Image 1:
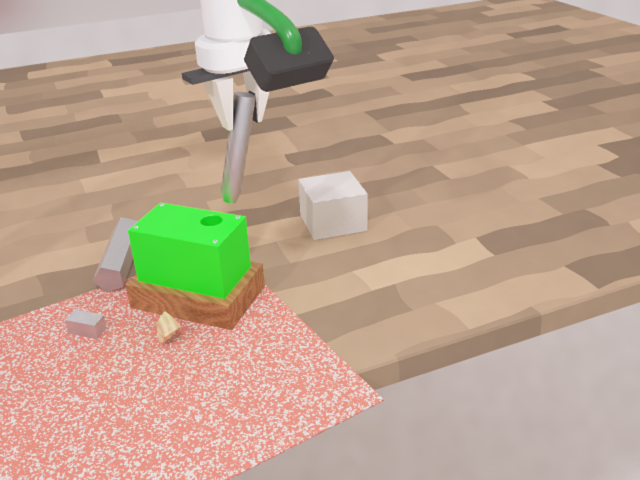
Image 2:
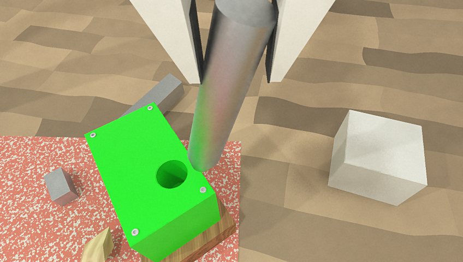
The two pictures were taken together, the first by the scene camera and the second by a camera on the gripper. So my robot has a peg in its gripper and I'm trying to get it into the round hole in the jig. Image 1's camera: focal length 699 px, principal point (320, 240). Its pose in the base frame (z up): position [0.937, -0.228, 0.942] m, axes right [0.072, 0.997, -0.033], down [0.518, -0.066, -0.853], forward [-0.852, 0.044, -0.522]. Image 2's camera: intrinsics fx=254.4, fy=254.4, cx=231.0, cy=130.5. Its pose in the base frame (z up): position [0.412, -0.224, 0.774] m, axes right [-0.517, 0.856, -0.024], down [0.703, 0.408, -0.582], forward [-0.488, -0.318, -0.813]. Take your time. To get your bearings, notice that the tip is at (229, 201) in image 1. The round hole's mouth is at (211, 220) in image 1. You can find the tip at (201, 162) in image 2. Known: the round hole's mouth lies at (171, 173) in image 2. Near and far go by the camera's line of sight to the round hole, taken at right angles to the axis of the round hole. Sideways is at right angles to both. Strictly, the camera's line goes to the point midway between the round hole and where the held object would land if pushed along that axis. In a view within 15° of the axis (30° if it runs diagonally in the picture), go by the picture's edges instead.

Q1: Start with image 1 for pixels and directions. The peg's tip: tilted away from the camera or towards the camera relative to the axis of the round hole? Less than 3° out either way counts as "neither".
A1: Towards
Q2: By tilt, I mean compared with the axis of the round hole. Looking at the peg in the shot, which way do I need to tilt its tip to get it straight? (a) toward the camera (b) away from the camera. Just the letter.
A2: b
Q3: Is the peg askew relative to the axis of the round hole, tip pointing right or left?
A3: Left
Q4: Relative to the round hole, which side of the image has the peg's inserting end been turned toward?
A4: Left
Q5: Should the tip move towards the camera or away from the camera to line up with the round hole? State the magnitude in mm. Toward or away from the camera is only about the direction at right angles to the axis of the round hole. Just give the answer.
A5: Towards, 9.0 mm
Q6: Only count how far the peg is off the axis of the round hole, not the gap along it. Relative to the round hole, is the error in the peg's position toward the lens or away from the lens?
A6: Away from the lens
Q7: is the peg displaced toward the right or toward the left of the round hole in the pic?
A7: toward the right
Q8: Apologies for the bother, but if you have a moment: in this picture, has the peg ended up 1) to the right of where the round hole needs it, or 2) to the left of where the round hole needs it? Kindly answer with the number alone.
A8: 1
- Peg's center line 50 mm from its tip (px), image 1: (237, 149)
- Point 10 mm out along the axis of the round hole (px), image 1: (210, 210)
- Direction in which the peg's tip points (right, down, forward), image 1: [-0.18, 0.90, 0.40]
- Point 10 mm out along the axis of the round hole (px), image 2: (168, 166)
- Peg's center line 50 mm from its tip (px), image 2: (215, 112)
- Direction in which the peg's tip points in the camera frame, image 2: [-0.23, 0.55, 0.80]
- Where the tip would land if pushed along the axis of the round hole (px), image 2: (203, 172)
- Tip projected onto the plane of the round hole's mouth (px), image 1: (231, 213)
